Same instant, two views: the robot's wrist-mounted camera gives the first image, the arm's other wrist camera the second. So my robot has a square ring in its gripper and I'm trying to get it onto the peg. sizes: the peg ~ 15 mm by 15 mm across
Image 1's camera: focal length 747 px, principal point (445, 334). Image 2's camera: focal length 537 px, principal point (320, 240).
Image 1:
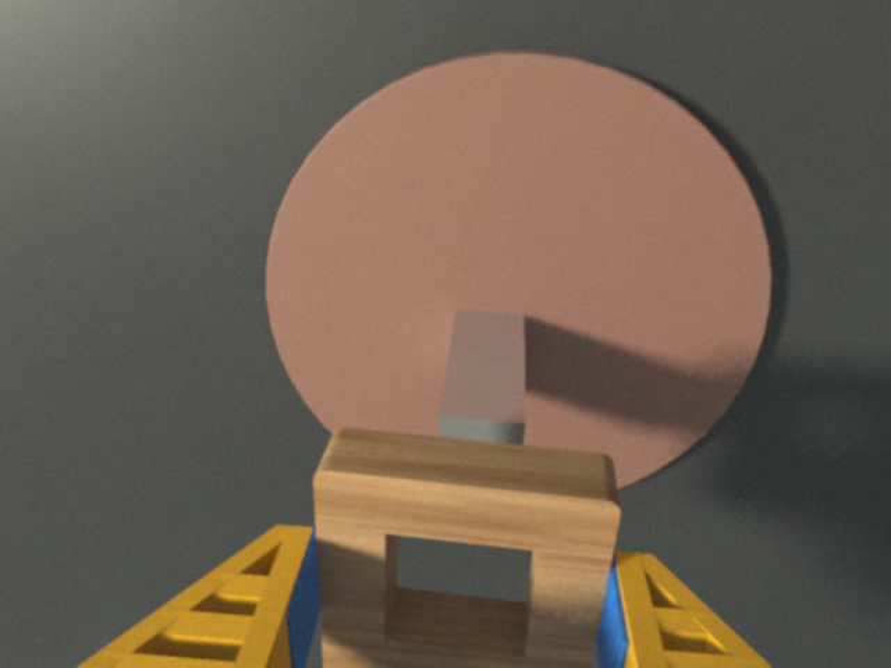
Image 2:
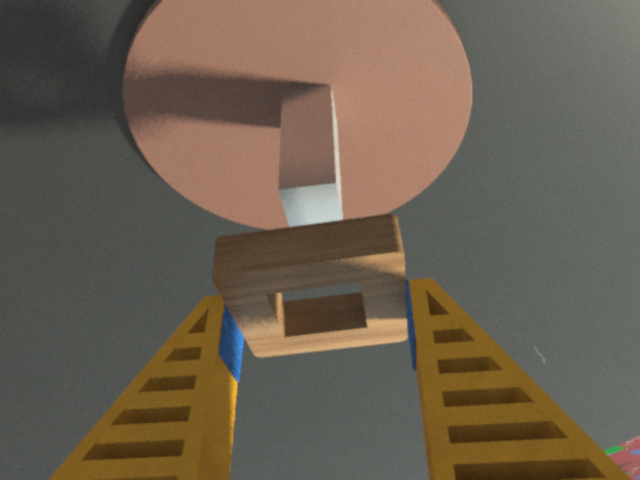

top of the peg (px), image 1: (479, 454)
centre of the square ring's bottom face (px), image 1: (464, 545)
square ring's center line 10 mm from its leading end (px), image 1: (457, 596)
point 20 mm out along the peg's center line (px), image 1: (473, 534)
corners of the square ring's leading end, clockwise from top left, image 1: (332, 424), (615, 453), (579, 651), (339, 621)
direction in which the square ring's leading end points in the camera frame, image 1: [0.12, -0.46, 0.88]
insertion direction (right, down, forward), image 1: [0.09, -0.48, 0.88]
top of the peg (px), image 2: (311, 205)
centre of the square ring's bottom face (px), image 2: (317, 274)
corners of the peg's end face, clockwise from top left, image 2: (278, 189), (336, 183), (342, 220), (289, 226)
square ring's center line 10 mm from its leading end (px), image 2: (319, 311)
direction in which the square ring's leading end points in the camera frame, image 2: [-0.05, -0.79, 0.61]
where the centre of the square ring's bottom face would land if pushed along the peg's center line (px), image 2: (316, 205)
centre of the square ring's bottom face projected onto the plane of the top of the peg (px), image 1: (472, 454)
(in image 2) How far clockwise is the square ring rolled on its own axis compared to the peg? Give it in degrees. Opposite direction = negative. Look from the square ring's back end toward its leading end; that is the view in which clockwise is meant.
0
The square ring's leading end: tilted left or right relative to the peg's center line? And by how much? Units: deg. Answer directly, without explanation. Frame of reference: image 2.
left, 2°
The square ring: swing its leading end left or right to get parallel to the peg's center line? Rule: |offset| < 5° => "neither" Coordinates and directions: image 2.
neither
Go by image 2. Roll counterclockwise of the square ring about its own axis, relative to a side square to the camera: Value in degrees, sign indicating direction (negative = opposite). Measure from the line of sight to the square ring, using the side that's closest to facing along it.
7
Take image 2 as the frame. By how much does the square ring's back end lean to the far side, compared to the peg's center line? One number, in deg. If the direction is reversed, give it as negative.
1
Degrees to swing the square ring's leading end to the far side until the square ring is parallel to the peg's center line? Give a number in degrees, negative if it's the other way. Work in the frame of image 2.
1
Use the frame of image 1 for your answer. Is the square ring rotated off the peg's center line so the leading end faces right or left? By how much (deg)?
right, 2°
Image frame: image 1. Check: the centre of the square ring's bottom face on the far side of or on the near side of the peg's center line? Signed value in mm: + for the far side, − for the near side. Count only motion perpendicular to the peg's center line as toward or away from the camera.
0.1
